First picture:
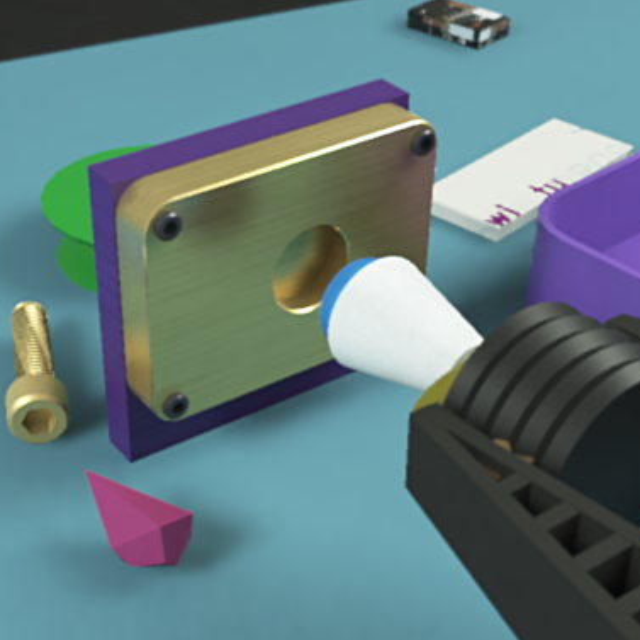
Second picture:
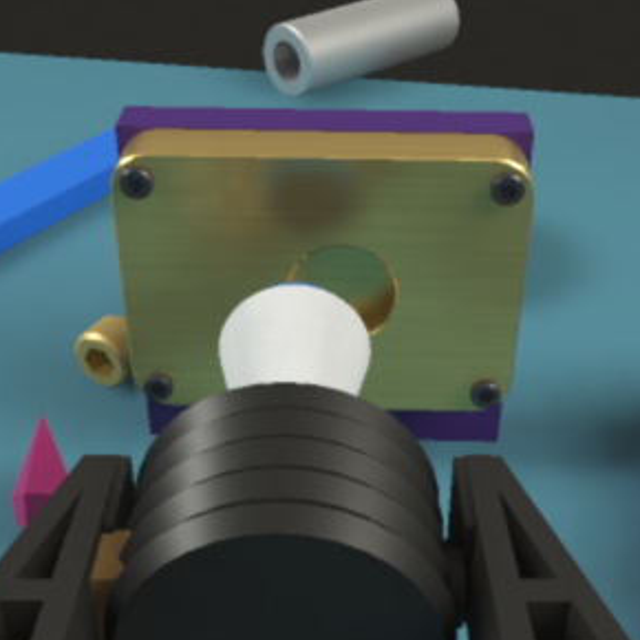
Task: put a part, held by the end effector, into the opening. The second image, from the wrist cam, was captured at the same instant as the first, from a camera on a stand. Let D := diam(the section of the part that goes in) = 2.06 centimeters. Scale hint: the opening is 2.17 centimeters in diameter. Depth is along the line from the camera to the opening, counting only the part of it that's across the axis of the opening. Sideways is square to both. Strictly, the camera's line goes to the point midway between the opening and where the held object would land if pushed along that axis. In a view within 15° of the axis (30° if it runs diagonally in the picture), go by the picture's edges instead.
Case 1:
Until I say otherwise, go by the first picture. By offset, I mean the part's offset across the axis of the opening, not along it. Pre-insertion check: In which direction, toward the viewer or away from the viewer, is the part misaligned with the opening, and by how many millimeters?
Toward the viewer, 11 mm
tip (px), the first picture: (355, 300)
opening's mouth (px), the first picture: (311, 269)
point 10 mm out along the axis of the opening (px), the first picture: (337, 288)
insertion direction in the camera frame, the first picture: [-0.55, -0.50, 0.67]
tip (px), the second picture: (295, 331)
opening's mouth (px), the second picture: (341, 295)
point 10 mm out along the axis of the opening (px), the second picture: (340, 321)
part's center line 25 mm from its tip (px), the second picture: (292, 412)
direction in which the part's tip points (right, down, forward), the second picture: [0.00, -0.54, 0.84]
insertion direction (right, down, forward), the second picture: [0.03, -0.57, 0.82]
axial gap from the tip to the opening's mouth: 26 mm
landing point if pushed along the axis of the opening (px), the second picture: (303, 260)
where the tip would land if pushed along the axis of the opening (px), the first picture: (285, 249)
